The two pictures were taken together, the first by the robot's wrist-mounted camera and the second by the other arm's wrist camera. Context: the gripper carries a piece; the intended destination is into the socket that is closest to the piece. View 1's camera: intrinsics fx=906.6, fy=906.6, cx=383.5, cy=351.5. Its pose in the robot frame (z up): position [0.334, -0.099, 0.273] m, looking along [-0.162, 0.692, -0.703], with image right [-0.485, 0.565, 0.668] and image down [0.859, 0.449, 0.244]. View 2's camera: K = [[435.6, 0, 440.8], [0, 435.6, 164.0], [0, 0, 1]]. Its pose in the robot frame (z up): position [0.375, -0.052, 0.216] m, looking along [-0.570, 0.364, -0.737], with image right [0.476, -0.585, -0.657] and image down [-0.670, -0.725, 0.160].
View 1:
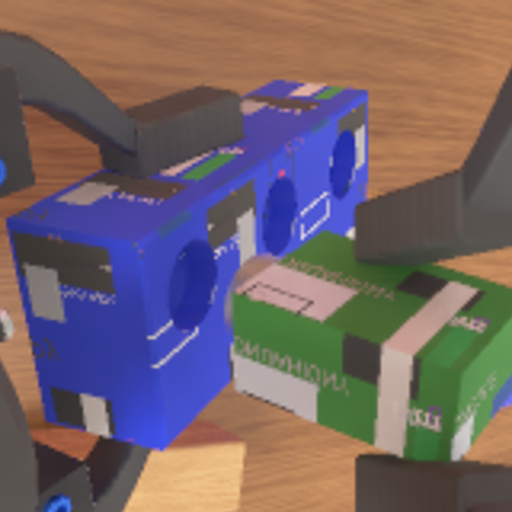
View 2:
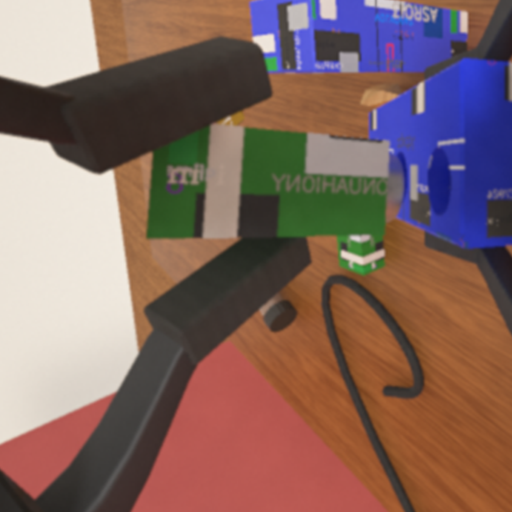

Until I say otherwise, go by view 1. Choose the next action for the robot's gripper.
Tilt the piece's back end 7 degrees toward the top of the picture and 6 degrees to the far side, pivoting on its tip. Move the piece 2.1 mm to the far side. Then slide it straight in.
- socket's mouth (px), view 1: (193, 285)
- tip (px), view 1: (250, 296)
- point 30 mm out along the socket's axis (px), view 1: (364, 318)
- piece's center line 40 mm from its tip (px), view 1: (481, 378)
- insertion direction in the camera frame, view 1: [-0.94, -0.19, 0.28]
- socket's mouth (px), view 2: (438, 181)
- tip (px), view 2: (390, 187)
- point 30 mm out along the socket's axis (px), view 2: (298, 183)
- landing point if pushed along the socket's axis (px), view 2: (441, 186)
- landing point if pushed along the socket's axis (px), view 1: (187, 284)
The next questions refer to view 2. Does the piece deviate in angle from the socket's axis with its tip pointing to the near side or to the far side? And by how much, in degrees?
far side, 9 degrees
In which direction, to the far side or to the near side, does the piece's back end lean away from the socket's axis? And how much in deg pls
near side, 9 degrees
